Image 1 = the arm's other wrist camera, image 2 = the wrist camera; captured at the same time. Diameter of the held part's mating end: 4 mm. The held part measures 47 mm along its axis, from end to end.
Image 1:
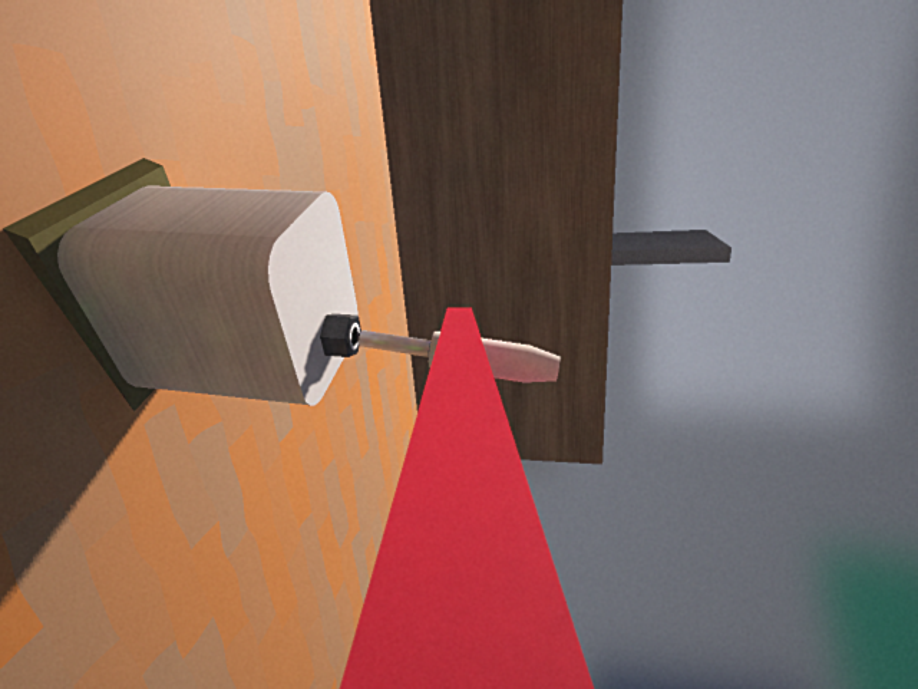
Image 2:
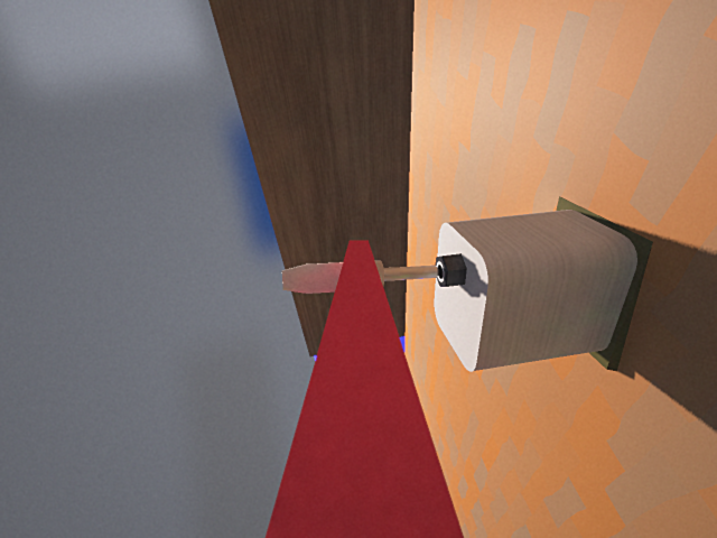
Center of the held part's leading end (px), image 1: (359, 337)
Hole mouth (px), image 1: (354, 336)
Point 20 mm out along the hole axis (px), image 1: (436, 342)
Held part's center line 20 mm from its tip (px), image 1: (441, 350)
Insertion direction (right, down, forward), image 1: [-0.98, -0.08, 0.16]
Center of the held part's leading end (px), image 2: (436, 271)
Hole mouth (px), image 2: (440, 271)
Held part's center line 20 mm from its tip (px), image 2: (374, 275)
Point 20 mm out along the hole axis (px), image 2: (377, 279)
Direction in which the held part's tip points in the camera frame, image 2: [0.98, -0.05, 0.18]
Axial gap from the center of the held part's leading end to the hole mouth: 1.2 mm
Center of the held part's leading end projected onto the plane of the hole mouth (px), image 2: (440, 271)
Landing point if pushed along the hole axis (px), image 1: (354, 337)

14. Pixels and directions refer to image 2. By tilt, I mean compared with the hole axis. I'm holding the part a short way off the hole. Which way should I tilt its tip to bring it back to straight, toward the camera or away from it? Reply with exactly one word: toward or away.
toward

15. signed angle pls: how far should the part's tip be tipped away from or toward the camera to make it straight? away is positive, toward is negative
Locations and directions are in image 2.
-3°

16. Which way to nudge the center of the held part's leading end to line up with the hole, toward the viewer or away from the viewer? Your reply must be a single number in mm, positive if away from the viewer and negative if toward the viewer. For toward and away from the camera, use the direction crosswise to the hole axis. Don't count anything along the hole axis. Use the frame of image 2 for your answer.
0.2
